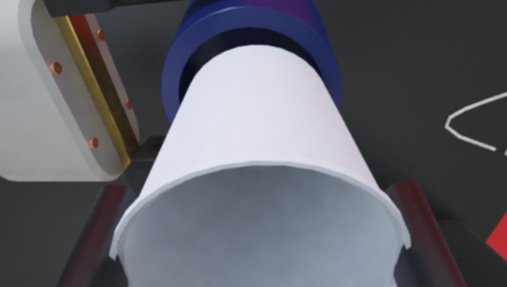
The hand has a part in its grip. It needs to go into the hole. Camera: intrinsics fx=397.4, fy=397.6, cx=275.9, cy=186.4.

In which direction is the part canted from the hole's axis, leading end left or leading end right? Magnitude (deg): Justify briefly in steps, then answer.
Leading end at [257, 115]
50 mm back along its center line: [261, 214]
If it were straight, that would be at [257, 213]
The difference has a component of 3.4 px right
At about 3.79 px/mm, that's 3.4 / 3.79 = 0.9 mm
Its tail end leans asin(0.9 / 50) = 1° that way, so its leading end points left
Final answer: Left, 1°
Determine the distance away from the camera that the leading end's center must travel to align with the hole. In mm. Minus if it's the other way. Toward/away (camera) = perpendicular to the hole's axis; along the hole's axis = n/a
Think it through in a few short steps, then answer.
Leading end at [257, 115], hole at [252, 101]
Gap along the axis ≈ 6.7 mm
Pushed straight in, it lands at [257, 106]
Its miss has a component of 5.0 px away from the camera
Scale that way ≈ 2.41 px/mm
Offset = 5.0 / 2.41 = 2.1 mm
Final answer: -2.1
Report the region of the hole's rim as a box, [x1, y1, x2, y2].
[178, 27, 324, 159]
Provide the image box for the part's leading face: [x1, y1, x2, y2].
[185, 45, 328, 171]
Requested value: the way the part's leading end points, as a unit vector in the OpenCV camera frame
[-0.05, -0.66, 0.75]
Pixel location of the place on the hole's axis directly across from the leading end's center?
[252, 110]
